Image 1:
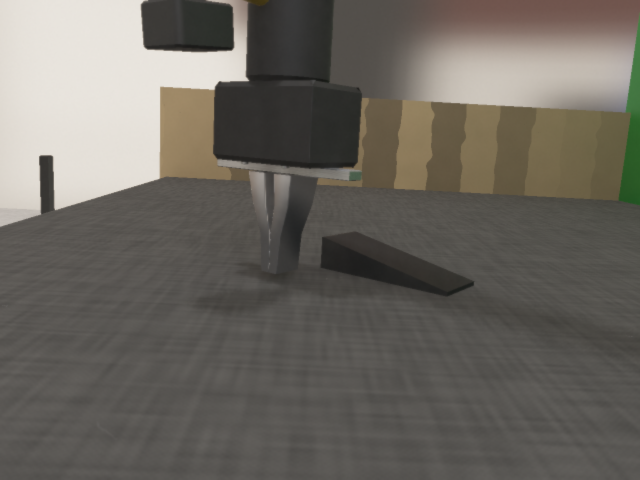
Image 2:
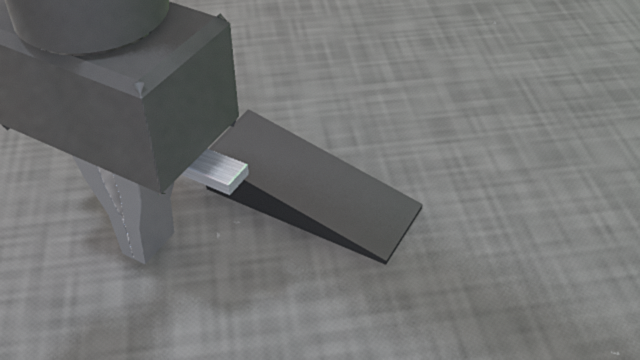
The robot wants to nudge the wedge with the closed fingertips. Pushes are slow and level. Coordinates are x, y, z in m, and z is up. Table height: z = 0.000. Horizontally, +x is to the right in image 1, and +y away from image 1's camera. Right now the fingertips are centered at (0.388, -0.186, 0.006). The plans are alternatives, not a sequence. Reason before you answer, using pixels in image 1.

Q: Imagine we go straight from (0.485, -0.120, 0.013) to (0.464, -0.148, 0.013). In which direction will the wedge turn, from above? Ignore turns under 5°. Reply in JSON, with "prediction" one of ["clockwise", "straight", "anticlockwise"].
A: Center of mass: (379, 262)
Path: (411, 247) to (387, 252)
The line of the push goes through the center of mass.
That leaves almost no lever to turn it.
Answer: {"prediction": "straight"}

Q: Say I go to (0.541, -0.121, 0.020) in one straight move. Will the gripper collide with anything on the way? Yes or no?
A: Path of the gripper's tip: (279, 269) to (485, 242)
Height above the table: 0.006 m to 0.020 m
After 0.040 m, a finger hits the wedge at (337, 243).
Answer: Yes

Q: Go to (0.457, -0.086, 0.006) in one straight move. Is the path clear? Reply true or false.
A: Path of the gripper's tip: (279, 269) to (370, 246)
Height above the table: 0.006 m to 0.006 m
After 0.036 m, a finger hits the wedge at (324, 237).
Answer: false

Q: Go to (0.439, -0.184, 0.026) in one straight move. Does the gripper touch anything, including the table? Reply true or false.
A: Path of the gripper's tip: (279, 269) to (358, 243)
Height above the table: 0.006 m to 0.026 m
Nothing is in the way.
Answer: false

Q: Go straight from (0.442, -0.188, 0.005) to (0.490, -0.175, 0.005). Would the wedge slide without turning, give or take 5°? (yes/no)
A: Center of mass: (379, 262)
Path: (361, 275) to (430, 275)
Looking along the push, its line passes 0.027 m right of the center of mass.
Pushing on the right turns it counterclockwise.
Answer: no

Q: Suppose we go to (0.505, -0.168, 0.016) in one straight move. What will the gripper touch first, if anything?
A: Path of the gripper's tip: (279, 269) to (451, 258)
Height above the table: 0.006 m to 0.016 m
After 0.049 m, a finger hits the wedge at (354, 250).
Answer: The wedge

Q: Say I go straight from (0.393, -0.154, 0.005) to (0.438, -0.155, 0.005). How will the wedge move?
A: Center of mass: (379, 262)
Path: (289, 260) to (352, 264)
The line of the push goes through the center of mass.
The fingertip meets that side 54° from head-on, so it slides along it, and the force ends up left of the center of mass.
That turns it clockwise.
Answer: It slides, and turns clockwise by about 15° (seen from above).

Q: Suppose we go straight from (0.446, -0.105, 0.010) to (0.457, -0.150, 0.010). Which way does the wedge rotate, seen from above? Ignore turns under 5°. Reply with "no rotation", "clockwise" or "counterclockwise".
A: Center of mass: (379, 262)
Path: (358, 245) to (378, 257)
Looking along the push, its line passes 0.001 m left of the center of mass.
The fingertip meets that side 52° from head-on, so it slides along it, and the force ends up right of the center of mass.
That turns it counterclockwise.
Answer: counterclockwise
